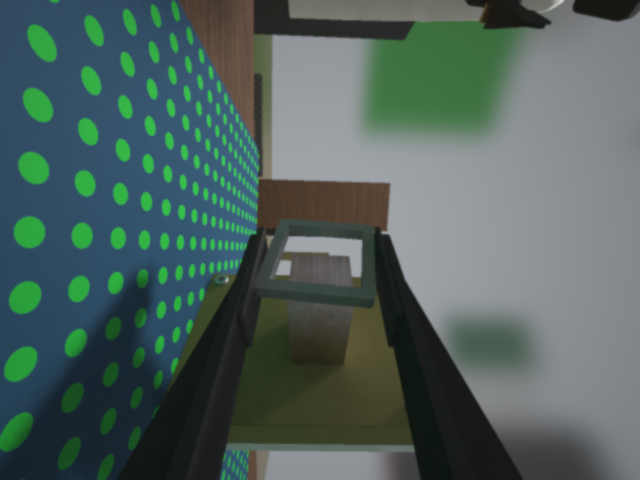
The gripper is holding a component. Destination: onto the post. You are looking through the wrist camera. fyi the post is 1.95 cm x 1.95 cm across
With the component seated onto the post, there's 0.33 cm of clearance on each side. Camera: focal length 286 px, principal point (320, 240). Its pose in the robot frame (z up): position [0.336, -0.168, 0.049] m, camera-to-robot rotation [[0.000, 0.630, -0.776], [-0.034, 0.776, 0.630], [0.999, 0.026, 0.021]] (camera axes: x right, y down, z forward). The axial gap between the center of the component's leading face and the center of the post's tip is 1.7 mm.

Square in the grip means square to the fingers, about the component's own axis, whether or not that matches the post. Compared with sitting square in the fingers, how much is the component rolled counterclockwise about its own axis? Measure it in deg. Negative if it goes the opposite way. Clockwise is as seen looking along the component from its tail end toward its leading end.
-7.2
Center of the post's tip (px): (320, 276)
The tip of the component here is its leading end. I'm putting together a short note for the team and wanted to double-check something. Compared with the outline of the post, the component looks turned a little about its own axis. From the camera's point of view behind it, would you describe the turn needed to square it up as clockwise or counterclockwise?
Counterclockwise
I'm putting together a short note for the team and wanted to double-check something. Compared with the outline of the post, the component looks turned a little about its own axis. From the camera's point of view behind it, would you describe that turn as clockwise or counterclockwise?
Clockwise
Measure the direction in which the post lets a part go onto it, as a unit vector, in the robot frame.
[0.00, 1.00, 0.00]
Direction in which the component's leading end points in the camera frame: [0.00, 0.78, 0.63]
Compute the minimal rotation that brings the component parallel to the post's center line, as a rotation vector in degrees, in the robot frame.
[-2, 0, 0]
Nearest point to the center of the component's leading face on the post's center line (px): (321, 272)
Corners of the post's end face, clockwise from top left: (292, 254), (349, 255), (354, 301), (286, 300)
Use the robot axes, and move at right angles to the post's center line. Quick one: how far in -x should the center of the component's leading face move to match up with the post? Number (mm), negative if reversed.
-4.6
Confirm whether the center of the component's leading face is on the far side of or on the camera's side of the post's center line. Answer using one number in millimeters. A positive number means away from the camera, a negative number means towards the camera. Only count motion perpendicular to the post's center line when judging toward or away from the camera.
4.6
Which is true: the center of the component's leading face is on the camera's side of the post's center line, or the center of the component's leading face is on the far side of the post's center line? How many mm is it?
Far side, 4.6 mm
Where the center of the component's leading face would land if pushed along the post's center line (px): (320, 265)
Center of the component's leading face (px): (320, 262)
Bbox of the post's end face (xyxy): [286, 254, 354, 301]
